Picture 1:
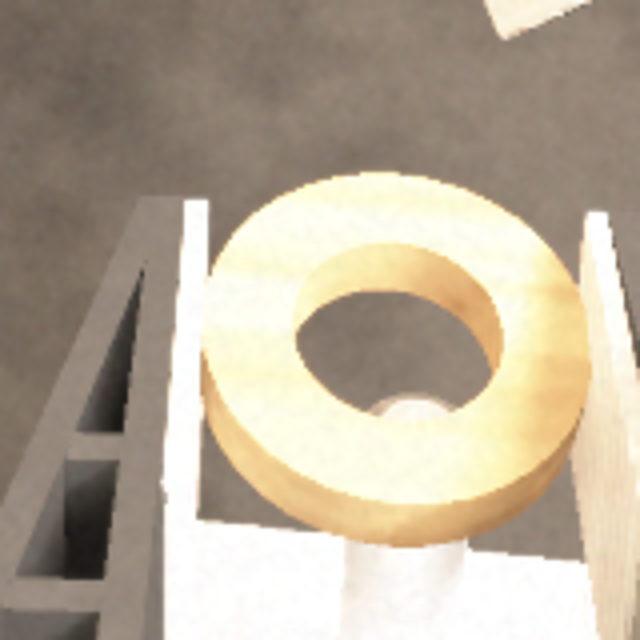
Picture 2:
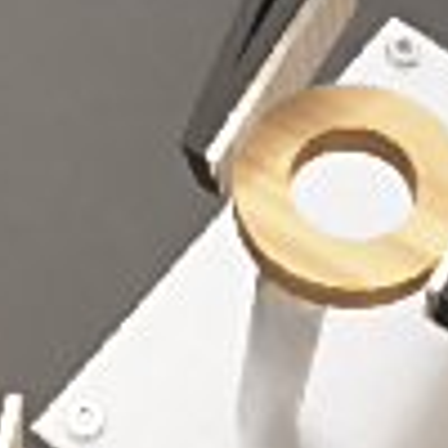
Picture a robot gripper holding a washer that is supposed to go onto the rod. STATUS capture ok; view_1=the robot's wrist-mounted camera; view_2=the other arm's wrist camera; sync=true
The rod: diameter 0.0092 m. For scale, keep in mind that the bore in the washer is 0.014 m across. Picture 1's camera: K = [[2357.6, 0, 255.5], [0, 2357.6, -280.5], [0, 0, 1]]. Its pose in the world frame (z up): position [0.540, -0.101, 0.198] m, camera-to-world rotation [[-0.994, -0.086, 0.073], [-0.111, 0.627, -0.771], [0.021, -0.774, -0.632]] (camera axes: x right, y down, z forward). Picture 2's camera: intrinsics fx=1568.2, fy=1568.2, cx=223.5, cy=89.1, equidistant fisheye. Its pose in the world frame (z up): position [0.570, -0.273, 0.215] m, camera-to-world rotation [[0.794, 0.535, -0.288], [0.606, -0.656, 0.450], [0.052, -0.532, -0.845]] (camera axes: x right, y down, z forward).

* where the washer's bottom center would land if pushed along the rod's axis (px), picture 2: [336, 256]
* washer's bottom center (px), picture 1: [389, 375]
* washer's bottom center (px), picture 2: [349, 205]
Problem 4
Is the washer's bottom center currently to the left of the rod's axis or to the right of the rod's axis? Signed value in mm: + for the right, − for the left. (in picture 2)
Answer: 4.0
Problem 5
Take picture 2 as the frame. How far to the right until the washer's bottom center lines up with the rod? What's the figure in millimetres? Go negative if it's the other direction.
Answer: -4.0
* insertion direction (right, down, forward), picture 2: [-0.05, 0.53, 0.85]
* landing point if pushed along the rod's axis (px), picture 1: [379, 483]
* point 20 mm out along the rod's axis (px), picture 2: [315, 188]
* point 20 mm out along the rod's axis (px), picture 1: [437, 259]
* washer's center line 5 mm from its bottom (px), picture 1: [397, 330]
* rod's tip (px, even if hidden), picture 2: [297, 270]
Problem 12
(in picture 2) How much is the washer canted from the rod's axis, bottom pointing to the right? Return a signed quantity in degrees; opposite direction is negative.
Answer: 3
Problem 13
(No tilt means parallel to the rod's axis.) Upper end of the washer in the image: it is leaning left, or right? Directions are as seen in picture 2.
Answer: left
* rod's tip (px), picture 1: [417, 435]
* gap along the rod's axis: 12.7 mm
